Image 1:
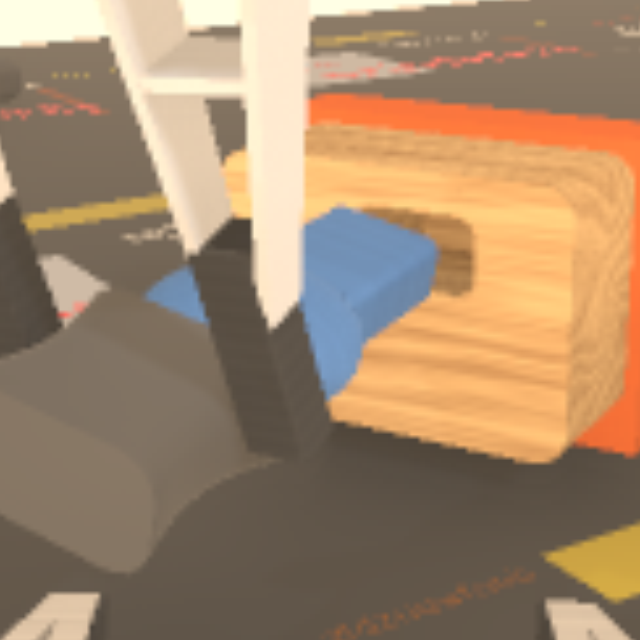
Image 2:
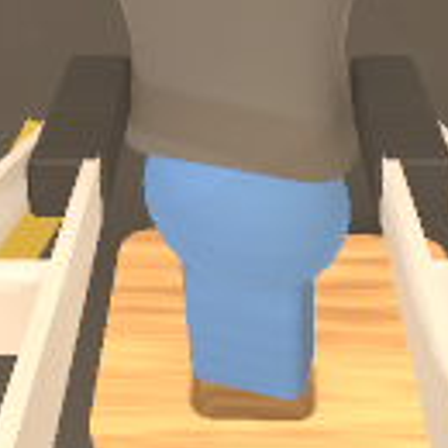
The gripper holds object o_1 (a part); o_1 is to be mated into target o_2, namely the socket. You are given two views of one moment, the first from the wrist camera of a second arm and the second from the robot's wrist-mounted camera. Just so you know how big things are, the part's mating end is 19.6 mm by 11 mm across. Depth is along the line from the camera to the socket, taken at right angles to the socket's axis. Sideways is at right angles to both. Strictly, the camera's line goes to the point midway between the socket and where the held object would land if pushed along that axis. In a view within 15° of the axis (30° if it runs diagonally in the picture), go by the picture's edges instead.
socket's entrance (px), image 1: [411, 252]
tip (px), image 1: [382, 251]
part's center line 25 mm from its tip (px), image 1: [301, 302]
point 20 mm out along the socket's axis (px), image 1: [350, 284]
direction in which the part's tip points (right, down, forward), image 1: [0.50, -0.33, 0.80]
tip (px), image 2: [252, 363]
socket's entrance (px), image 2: [254, 381]
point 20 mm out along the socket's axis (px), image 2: [253, 314]
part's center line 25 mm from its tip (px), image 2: [248, 264]
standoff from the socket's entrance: 10 mm
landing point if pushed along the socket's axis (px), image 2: [252, 396]
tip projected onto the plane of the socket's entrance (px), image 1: [412, 236]

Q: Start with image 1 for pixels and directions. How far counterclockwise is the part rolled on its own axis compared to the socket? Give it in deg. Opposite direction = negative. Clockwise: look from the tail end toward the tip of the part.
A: -13.3

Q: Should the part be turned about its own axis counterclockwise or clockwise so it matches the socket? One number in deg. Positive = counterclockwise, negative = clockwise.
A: +13.3

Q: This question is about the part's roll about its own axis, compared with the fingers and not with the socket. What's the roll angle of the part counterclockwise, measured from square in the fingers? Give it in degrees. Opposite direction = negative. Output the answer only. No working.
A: -15.8

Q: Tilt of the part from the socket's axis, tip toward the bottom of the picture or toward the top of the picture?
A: up

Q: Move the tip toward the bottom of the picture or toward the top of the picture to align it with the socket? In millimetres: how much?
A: 2 mm down

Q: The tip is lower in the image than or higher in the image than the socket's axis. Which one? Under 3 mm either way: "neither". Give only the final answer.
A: neither

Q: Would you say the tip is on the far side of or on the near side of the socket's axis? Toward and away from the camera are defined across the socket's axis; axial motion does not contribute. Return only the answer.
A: near side

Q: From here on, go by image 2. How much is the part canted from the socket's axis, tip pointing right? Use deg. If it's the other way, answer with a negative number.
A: +1.2
